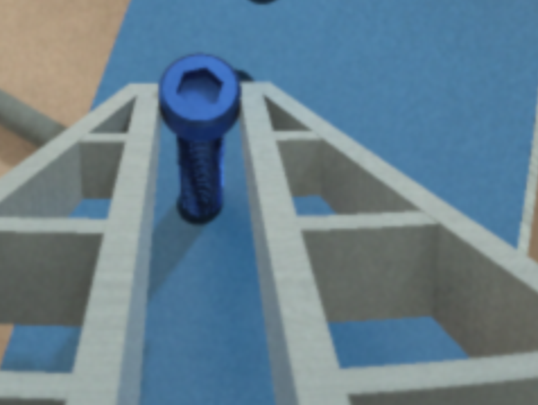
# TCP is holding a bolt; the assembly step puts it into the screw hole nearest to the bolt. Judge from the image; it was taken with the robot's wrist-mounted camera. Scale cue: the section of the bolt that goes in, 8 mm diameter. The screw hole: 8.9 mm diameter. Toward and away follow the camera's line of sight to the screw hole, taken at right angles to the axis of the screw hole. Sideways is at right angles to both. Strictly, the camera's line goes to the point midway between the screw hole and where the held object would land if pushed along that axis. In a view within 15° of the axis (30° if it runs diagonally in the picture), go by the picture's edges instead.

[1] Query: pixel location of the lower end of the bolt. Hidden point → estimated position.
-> (201, 197)
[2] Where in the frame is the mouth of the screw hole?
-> (199, 203)
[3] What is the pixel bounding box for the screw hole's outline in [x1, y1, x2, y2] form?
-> [176, 181, 222, 225]
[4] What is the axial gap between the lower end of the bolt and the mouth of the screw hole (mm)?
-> 0.8 mm
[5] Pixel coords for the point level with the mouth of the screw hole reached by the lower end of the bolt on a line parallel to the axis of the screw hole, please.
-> (202, 199)
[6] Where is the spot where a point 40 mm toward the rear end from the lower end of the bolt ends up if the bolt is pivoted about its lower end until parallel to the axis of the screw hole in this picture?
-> (153, 103)
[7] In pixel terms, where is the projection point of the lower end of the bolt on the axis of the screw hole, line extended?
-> (198, 201)
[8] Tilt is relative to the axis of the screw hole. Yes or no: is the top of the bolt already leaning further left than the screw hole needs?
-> no
